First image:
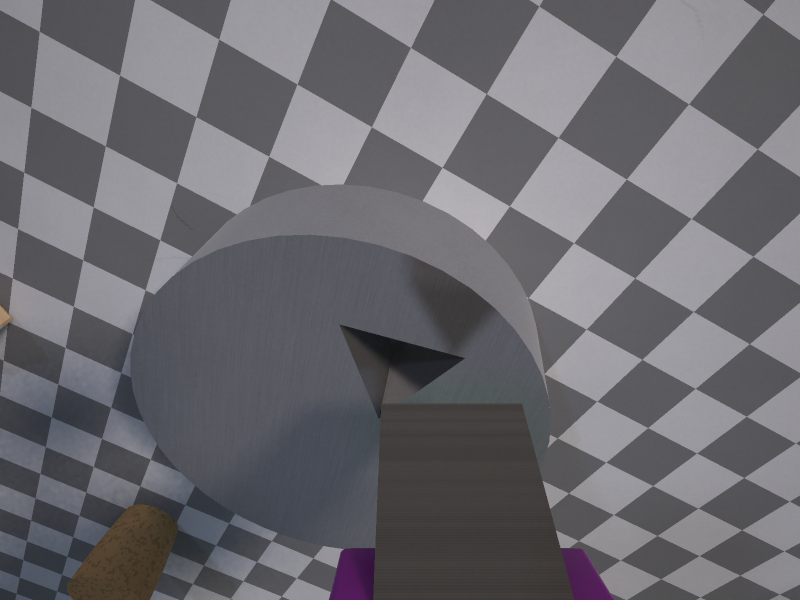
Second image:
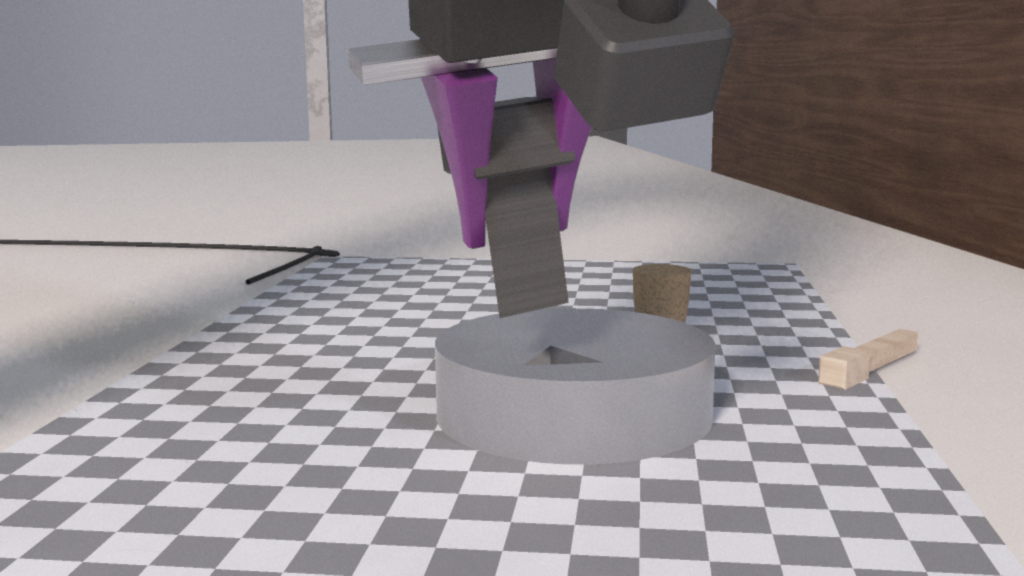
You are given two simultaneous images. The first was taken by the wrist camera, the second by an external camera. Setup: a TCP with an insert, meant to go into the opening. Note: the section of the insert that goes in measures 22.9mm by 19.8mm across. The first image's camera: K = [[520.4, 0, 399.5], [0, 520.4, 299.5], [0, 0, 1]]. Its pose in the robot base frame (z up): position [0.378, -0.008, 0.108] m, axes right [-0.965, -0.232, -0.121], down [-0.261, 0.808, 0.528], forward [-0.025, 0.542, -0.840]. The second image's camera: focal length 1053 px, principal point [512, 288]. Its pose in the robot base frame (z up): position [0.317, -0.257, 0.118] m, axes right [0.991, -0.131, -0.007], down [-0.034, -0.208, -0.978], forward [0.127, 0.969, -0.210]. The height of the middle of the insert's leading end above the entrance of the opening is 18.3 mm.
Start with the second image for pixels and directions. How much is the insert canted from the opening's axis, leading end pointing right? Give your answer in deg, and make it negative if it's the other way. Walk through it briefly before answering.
Leading end at [526, 306]
50 mm back along its center line: [504, 145]
If it were straight, that would be at [525, 143]
The difference has a component of 21.0 px left
At about 3.35 px/mm, that's 21.0 / 3.35 = 6.3 mm
Its rear end leans asin(6.3 / 50) = 7° that way, so its leading end points right
Answer: 7
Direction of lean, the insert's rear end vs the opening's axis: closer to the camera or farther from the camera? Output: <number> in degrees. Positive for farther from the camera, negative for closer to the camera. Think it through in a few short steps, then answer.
If it were straight, the insert would be seen about 77° from end-on
It's seen about 76° from end-on
Its rear end leans 77 - 76 = 1° closer to the camera, so its leading end points farther from the camera
Answer: -1
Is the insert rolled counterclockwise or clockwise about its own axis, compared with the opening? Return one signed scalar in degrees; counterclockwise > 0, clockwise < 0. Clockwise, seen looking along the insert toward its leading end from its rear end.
13
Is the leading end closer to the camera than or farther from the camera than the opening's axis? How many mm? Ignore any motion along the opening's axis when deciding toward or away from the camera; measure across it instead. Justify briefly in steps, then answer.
The second image: leading end at [526, 306], opening at [558, 357]
The first image: leading end at [449, 431], opening at [393, 369]
Let g be the gap along the axis, d the offset away from the second image's camera, and s the offset to the right in the second image
s ≈ -10.0 mm
In the second image it looks 15.6 mm out along the axis: 0.96 g + 0.27 d = 15.6
In the first image it looks 8.4 mm out along the axis: 0.65 g + 0.74 d - 0.18 s = 8.4
Solving: g = 18.3 mm, d = -7.1 mm
Answer: Closer, 7.1 mm
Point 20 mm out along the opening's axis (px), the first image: [378, 443]
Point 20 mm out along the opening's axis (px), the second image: [558, 296]
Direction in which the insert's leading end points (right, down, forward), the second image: [0.13, 0.97, 0.22]
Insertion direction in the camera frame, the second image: [0.01, 0.98, 0.21]
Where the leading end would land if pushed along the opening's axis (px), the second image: [526, 363]
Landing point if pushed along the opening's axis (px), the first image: [453, 363]
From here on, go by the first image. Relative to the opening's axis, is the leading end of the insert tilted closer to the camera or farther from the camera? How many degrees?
Closer, 1°
